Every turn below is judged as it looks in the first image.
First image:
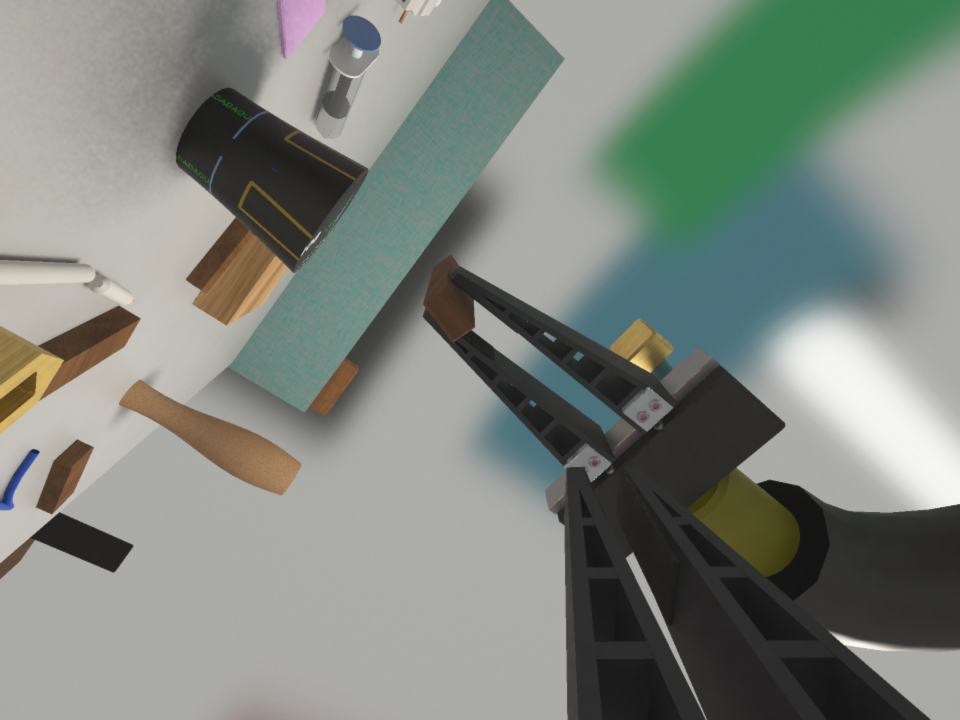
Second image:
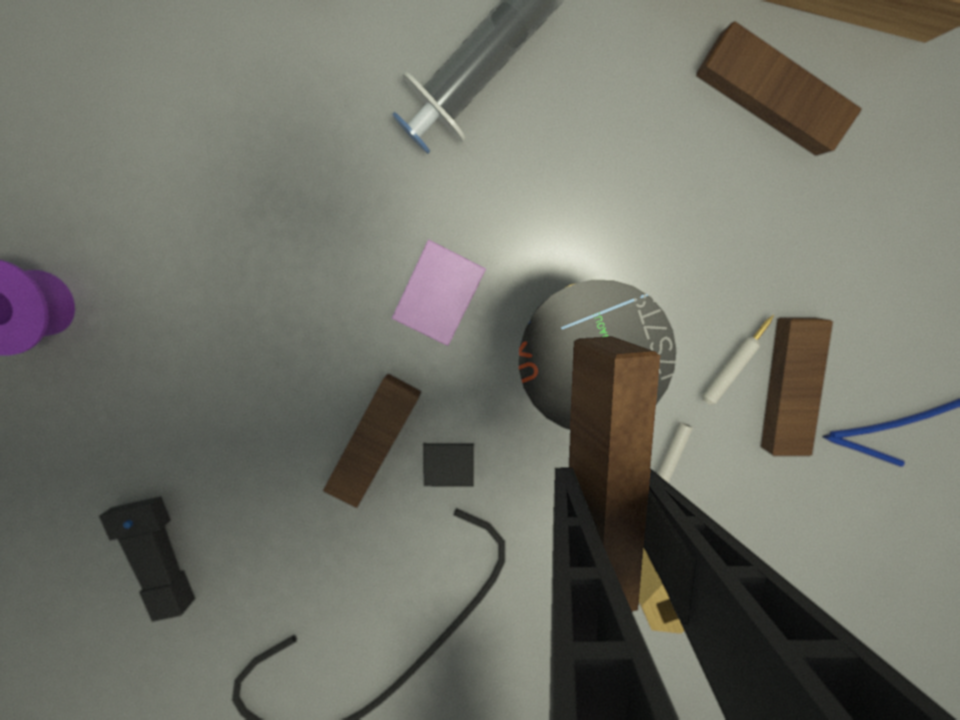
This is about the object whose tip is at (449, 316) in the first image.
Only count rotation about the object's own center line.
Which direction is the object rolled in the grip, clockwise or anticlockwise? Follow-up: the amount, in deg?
Clockwise, 16°
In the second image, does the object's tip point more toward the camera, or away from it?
Away
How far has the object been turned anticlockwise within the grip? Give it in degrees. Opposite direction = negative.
-16
